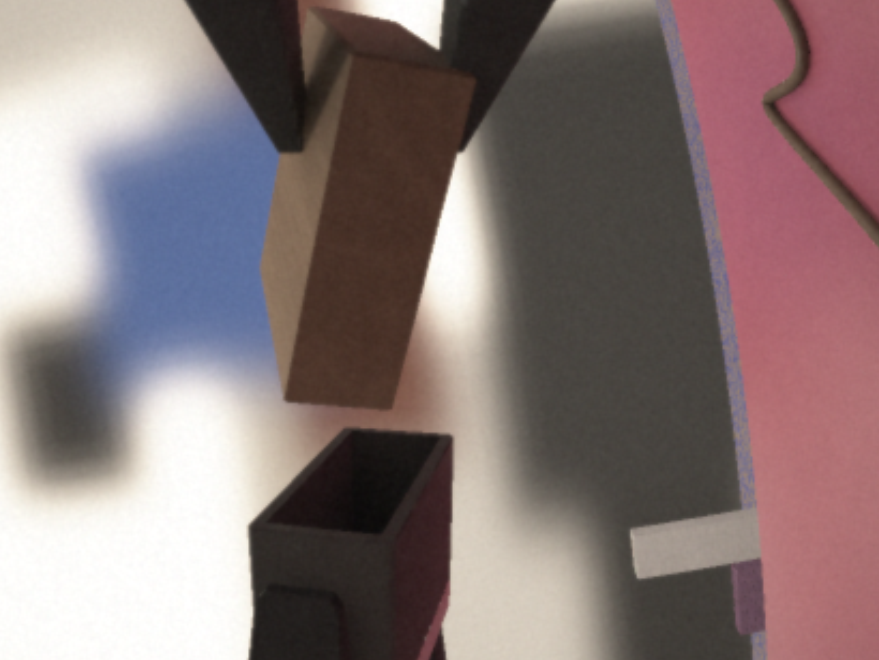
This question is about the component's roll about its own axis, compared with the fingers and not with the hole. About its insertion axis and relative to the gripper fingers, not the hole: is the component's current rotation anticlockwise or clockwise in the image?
anticlockwise

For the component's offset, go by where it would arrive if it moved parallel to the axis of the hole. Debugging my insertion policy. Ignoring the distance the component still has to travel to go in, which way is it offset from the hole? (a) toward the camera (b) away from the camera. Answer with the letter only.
b

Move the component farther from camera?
No

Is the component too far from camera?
Yes

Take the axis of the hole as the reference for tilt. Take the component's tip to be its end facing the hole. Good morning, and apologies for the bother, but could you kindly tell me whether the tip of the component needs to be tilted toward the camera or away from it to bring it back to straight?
Toward

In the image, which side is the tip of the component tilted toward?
Left

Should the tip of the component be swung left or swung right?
It should be swung right.

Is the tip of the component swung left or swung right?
It's swung left.

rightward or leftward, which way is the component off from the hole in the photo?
leftward

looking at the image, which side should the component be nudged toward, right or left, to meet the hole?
right

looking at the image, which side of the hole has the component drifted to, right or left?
left

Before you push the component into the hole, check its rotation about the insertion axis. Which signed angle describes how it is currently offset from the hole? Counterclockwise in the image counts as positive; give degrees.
+27°

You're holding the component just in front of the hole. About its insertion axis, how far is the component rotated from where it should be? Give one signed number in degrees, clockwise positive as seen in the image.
-27°

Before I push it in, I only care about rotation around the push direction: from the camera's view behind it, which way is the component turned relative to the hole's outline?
Counterclockwise
